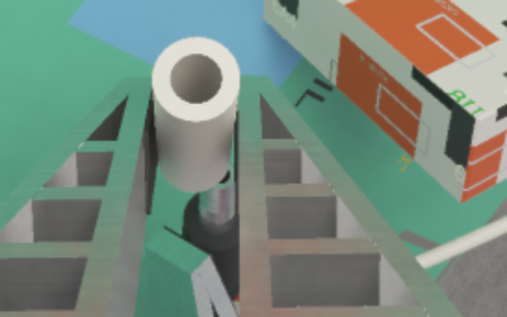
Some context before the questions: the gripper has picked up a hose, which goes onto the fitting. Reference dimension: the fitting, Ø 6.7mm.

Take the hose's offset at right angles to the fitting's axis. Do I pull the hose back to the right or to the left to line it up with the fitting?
right
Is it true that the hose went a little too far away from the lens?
No
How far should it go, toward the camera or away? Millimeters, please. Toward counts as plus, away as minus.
-3.0 mm
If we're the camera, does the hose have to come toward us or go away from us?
away from us
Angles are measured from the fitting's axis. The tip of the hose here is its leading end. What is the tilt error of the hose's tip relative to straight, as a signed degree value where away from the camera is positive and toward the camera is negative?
+12°
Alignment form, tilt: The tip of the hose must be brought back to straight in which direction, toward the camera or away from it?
The tip must be brought back 12° toward the camera.
